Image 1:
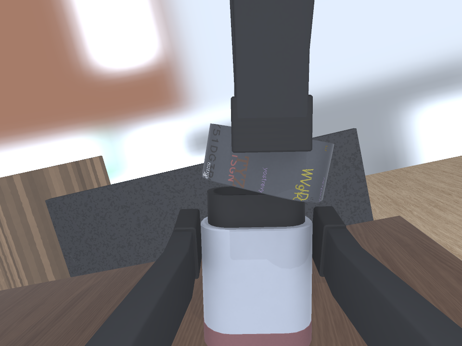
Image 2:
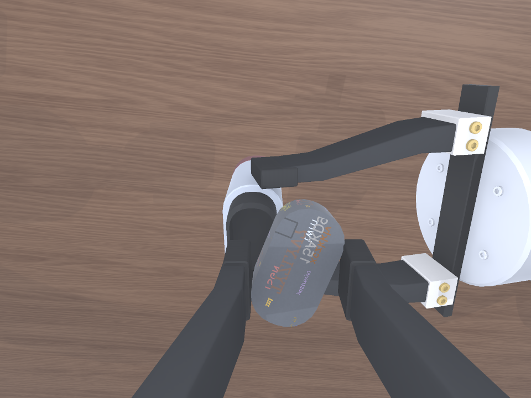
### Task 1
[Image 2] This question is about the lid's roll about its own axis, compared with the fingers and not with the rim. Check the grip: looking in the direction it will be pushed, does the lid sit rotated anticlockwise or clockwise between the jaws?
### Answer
It sits rotated clockwise between the jaws.
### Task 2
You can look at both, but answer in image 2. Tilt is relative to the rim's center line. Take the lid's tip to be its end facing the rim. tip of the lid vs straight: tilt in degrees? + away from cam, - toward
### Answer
+11°
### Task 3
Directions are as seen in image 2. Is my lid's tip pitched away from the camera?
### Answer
Yes.
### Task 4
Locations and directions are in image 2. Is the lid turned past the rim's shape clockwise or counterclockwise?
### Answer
clockwise
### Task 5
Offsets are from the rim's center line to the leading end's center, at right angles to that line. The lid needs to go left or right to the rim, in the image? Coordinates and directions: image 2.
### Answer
Left
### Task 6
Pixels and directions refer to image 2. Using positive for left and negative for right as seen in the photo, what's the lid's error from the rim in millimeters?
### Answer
-17 mm
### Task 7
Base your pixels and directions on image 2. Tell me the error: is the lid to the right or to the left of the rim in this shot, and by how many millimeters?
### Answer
To the right, 17 millimeters
